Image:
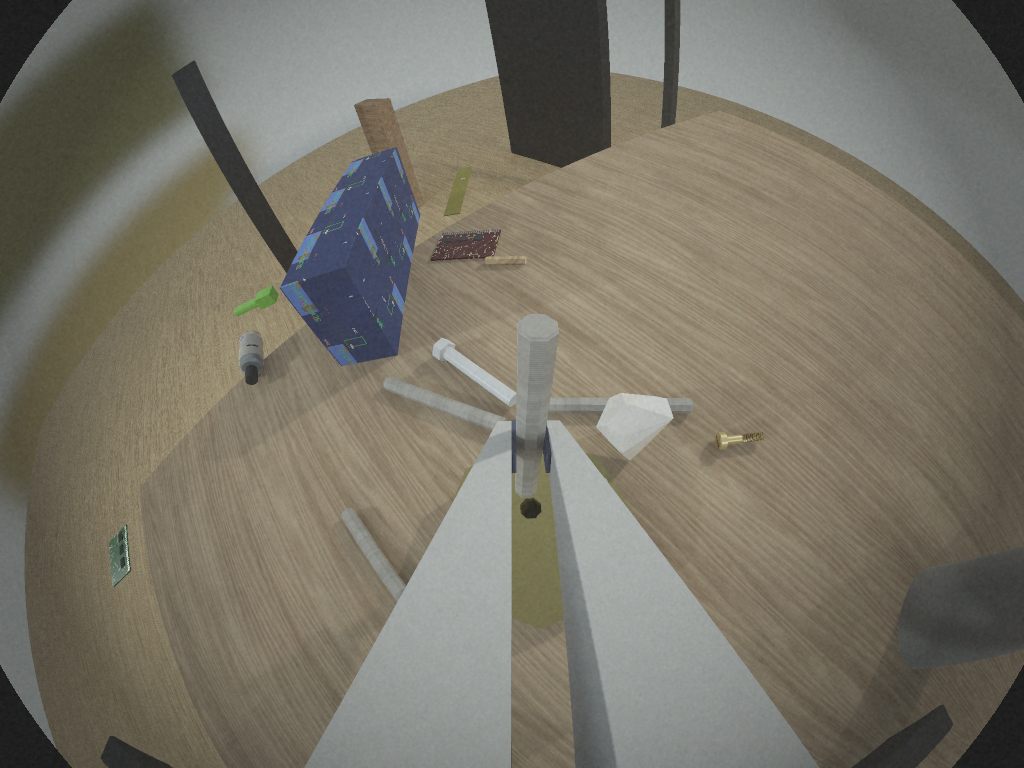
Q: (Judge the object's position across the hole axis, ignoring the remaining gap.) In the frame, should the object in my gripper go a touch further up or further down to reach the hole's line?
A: down

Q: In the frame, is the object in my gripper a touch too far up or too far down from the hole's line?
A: up

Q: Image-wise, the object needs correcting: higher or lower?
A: Lower

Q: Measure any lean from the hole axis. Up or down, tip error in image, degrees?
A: Down 6.6°

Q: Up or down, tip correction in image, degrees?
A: Up 6.6°

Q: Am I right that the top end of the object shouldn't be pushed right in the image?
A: Yes

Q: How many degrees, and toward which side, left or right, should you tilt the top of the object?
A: 7.7 degrees, left
